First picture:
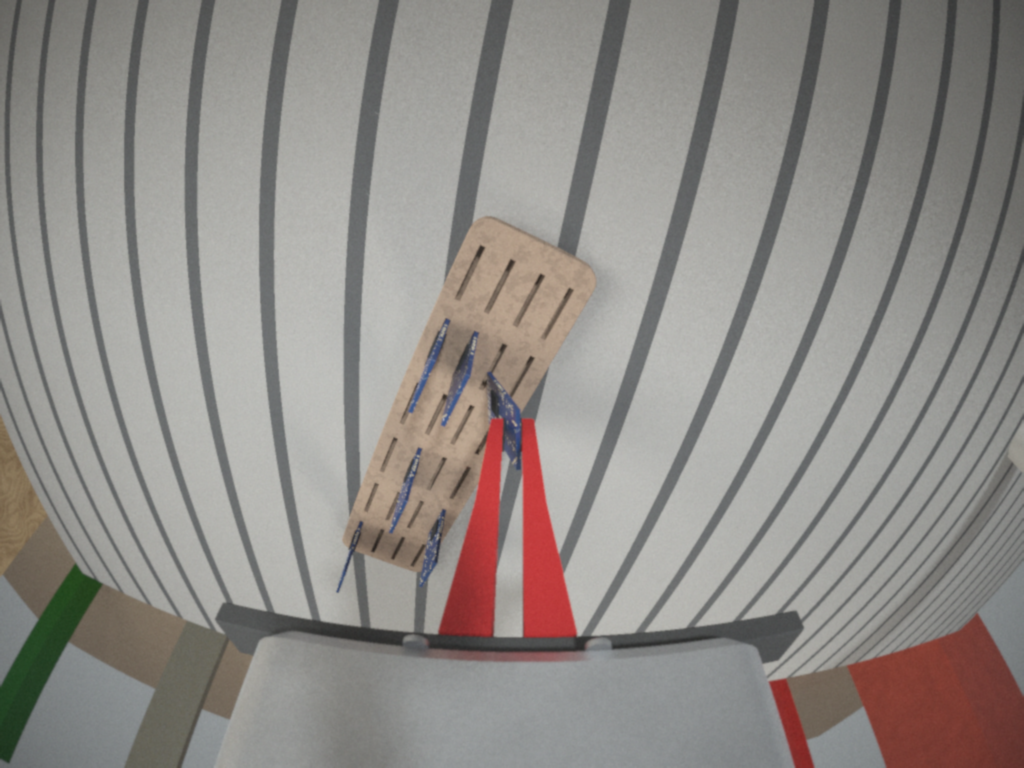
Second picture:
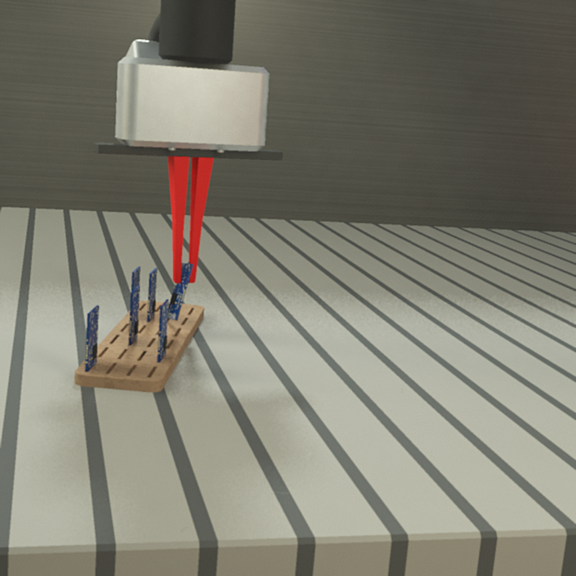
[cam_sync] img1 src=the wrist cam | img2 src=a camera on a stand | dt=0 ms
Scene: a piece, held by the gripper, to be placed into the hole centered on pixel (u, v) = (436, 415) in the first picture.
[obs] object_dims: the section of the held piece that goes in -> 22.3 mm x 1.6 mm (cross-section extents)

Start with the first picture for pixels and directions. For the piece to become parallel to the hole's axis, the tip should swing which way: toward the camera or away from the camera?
toward
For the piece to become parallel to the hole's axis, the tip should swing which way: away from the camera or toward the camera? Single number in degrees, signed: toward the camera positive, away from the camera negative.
13
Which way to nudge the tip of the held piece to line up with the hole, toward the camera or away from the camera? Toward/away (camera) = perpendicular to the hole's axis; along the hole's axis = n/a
away
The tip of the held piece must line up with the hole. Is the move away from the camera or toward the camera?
away
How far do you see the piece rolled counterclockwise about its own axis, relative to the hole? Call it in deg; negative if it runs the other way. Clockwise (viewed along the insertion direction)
26
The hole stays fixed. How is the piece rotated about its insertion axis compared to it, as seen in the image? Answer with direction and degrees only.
counterclockwise 26 degrees
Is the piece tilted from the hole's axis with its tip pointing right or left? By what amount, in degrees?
left, 14°
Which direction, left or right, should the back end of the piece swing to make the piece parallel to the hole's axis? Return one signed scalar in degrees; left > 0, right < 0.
14
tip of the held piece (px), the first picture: (489, 397)
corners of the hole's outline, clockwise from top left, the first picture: (443, 393), (448, 395), (429, 435), (424, 433)
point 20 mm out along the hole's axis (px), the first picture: (428, 443)
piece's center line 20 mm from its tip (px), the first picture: (502, 417)
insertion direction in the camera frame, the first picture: [0.01, -0.50, 0.87]
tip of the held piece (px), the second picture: (171, 319)
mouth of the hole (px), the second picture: (142, 329)
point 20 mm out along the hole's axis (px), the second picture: (143, 300)
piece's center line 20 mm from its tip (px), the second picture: (179, 291)
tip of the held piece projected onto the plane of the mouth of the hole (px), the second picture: (170, 324)
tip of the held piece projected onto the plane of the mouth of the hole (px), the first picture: (490, 393)
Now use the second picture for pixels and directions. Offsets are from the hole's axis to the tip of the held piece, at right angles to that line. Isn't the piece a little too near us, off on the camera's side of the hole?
No
